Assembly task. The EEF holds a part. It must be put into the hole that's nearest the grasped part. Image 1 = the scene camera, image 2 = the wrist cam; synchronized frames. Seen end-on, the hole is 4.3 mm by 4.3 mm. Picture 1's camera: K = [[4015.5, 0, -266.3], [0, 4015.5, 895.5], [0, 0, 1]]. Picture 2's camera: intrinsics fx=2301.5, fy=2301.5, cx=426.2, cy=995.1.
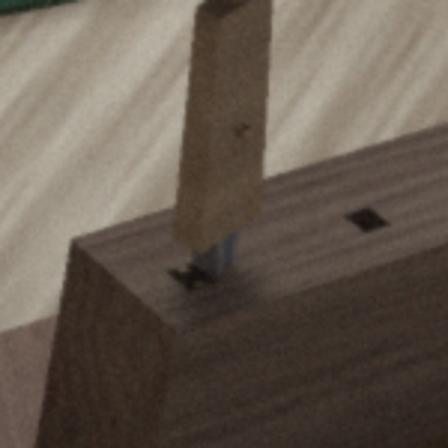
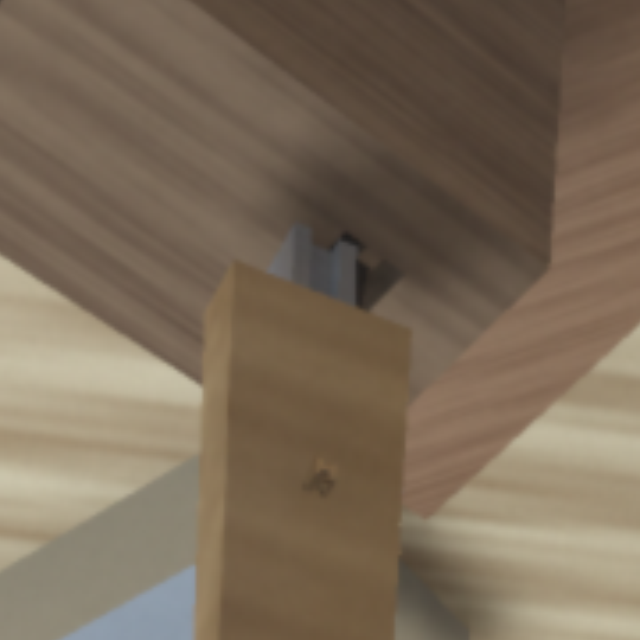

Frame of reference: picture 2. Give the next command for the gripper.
Swing the part's tail end 4° left and 5° closer to the camera, pivoting on its tip. Turn it 11° clockwise, as seen from its tail end. Shift the part 2 mm right and 2 mm farther from the camera. Then slide it straight in.

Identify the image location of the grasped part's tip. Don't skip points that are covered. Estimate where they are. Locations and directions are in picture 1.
[213, 263]

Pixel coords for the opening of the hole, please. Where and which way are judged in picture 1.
[191, 276]

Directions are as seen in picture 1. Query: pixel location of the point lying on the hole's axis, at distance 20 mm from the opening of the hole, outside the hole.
[221, 126]

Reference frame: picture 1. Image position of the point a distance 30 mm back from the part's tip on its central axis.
[231, 37]

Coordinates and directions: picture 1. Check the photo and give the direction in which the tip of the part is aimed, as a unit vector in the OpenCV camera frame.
[0.02, 0.71, 0.71]

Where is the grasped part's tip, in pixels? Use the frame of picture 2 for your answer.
[311, 257]

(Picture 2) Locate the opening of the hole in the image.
[352, 276]

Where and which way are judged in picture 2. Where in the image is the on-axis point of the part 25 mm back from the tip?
[296, 594]

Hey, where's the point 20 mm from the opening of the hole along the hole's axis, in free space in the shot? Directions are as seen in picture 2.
[319, 511]

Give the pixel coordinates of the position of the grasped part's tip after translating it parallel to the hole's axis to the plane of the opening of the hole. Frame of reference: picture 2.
[313, 246]

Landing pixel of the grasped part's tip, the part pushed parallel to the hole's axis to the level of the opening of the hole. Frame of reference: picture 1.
[212, 270]
